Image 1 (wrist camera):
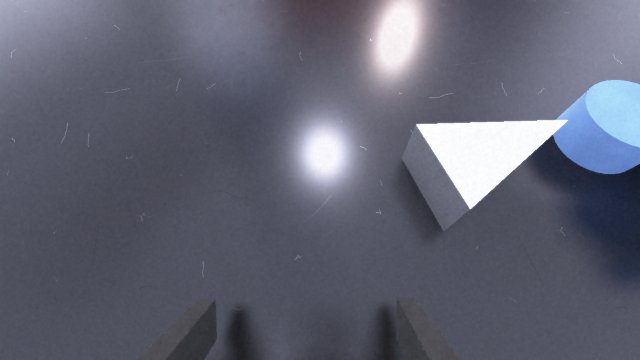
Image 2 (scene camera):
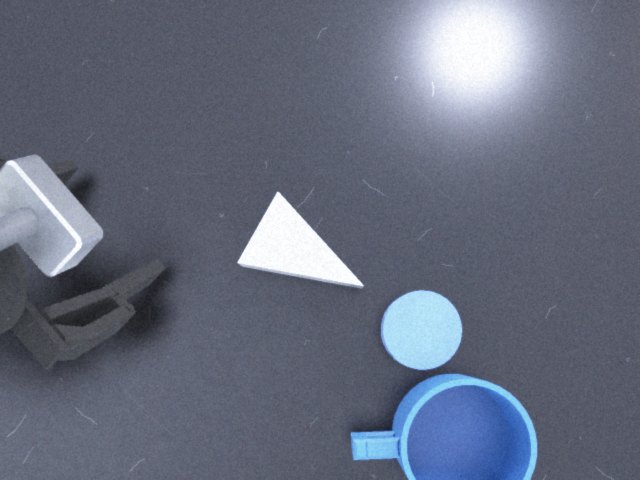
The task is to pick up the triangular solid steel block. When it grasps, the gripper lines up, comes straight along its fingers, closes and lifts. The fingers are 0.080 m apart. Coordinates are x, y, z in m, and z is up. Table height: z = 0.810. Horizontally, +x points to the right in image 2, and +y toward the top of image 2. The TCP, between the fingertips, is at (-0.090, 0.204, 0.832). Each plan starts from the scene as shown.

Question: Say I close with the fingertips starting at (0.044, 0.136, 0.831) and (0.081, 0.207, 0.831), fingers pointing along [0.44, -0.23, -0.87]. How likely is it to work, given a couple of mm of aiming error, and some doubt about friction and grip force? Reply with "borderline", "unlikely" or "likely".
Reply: borderline

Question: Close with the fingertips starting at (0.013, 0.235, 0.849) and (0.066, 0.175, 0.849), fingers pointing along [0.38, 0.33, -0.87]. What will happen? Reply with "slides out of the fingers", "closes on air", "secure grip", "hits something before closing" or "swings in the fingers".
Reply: hits something before closing

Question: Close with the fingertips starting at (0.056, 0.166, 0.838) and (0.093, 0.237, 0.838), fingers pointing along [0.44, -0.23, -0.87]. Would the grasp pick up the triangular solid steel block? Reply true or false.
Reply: false

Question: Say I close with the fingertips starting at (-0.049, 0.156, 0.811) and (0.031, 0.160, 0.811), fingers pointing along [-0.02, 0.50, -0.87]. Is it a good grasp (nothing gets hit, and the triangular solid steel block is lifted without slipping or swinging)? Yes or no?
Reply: No

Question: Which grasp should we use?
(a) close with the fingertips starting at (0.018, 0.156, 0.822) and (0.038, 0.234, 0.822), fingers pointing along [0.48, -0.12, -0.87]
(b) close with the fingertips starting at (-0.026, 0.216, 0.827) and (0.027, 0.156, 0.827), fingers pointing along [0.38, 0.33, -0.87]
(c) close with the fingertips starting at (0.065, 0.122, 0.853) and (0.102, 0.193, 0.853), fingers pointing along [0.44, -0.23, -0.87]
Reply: (a)

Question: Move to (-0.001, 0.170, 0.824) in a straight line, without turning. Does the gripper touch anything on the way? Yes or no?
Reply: No

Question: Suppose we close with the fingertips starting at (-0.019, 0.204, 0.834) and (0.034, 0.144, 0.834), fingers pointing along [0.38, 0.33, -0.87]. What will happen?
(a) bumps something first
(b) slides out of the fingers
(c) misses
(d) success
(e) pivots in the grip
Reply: b

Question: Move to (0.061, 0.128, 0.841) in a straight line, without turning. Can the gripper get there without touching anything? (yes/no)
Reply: no

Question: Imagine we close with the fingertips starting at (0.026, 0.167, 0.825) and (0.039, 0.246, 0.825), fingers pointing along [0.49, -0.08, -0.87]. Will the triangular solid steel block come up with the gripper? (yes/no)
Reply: yes

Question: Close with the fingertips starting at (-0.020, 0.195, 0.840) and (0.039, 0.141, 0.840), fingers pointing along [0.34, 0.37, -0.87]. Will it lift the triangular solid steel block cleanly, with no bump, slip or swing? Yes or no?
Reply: No
